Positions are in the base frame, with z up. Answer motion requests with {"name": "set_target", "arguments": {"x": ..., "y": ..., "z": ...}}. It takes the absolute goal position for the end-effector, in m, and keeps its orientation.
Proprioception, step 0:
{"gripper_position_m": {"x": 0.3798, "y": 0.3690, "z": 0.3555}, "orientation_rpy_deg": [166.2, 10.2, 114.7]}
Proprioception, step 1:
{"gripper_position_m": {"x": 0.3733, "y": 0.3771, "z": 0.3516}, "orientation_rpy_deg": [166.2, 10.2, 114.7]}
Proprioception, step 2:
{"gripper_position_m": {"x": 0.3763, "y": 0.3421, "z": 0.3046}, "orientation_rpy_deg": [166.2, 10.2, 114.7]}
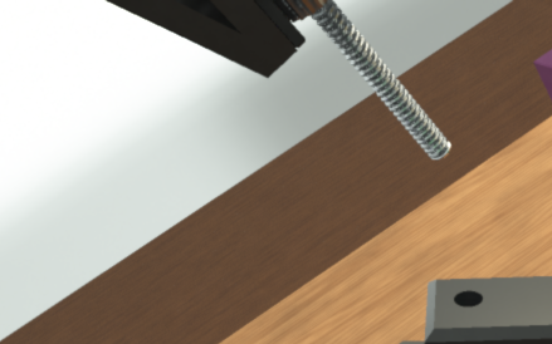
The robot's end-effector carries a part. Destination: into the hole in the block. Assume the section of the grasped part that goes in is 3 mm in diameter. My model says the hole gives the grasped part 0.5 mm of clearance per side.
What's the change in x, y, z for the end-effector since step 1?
{"x": 0.0030, "y": -0.0350, "z": -0.0470}
